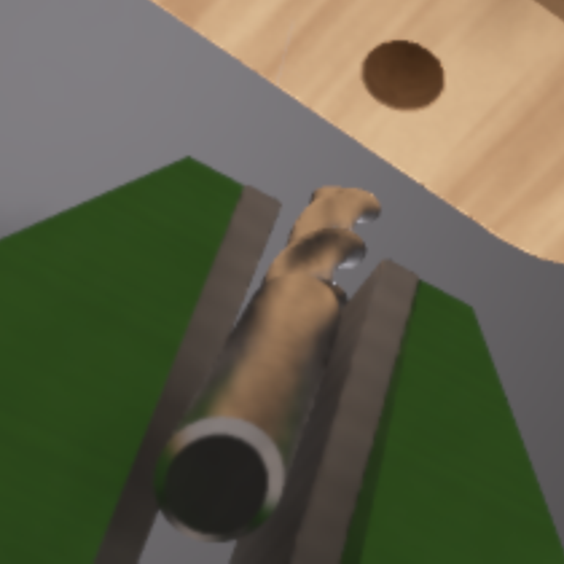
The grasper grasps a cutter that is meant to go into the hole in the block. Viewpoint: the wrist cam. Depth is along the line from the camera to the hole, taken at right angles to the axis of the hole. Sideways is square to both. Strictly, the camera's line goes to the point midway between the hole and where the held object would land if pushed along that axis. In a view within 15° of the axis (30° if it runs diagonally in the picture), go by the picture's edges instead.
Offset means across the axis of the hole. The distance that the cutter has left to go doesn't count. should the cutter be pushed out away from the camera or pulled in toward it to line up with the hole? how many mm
pulled in toward the camera, 2.5 mm
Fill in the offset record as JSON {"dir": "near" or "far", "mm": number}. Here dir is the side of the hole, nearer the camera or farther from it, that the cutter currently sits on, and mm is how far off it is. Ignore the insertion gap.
{"dir": "far", "mm": 2.5}
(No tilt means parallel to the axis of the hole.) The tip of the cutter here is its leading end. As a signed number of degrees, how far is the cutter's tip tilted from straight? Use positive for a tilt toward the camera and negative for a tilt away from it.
-29°
